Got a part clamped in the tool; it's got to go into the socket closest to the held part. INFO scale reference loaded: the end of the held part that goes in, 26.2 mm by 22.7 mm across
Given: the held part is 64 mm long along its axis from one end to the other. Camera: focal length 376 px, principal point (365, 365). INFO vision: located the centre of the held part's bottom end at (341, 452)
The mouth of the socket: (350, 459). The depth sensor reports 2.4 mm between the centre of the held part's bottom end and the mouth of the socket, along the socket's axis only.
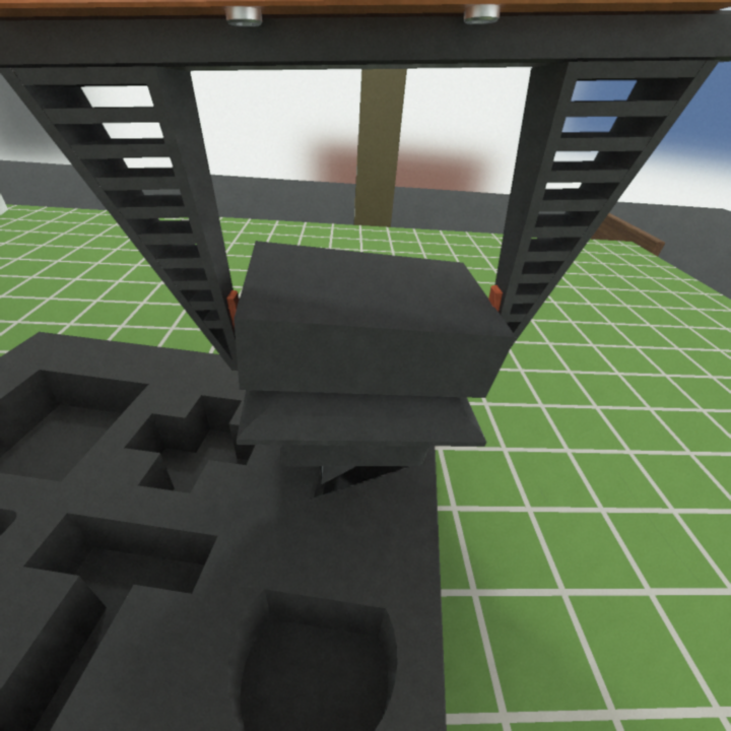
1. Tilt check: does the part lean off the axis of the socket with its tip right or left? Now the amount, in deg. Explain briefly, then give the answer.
Tip at (341, 452)
50 mm back along its center line: (364, 334)
If it were straight, that would be at (347, 328)
The difference has a component of 16.8 px right
At about 3.8 px/mm, that's 16.8 / 3.8 = 4.4 mm
Its top leans asin(4.4 / 50) = 5° that way, so its tip points left
Answer: left, 5°
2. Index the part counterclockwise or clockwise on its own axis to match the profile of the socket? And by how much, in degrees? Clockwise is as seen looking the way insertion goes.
clockwise, 13°
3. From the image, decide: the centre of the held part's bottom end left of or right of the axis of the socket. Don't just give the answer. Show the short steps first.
Tip at (341, 452), socket at (350, 459)
Gap along the axis ≈ 2.4 mm
Pushed straight in, it lands at (341, 456)
Its miss has a component of 8.9 px left
Scale that way ≈ 2.87 px/mm
Offset = 8.9 / 2.87 = 3.1 mm
Answer: left
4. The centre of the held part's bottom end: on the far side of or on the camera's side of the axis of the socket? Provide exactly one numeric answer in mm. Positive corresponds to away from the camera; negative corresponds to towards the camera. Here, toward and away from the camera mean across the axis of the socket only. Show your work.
Tip at (341, 452), socket at (350, 459)
Gap along the axis ≈ 2.4 mm
Pushed straight in, it lands at (341, 456)
Its miss has a component of 2.1 px away from the camera
Scale that way ≈ 2.31 px/mm
Offset = 2.1 / 2.31 = 0.9 mm
Answer: +0.9
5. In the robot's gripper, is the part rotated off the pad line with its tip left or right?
left
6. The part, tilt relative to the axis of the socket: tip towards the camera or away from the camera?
away
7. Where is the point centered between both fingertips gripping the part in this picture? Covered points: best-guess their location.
(366, 363)
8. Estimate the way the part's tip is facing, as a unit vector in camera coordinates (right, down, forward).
[-0.16, 0.76, 0.63]
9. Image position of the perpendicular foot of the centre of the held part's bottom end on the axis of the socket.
(350, 454)
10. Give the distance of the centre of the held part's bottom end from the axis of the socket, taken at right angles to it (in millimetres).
3.2 mm
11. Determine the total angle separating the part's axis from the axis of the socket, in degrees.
5°
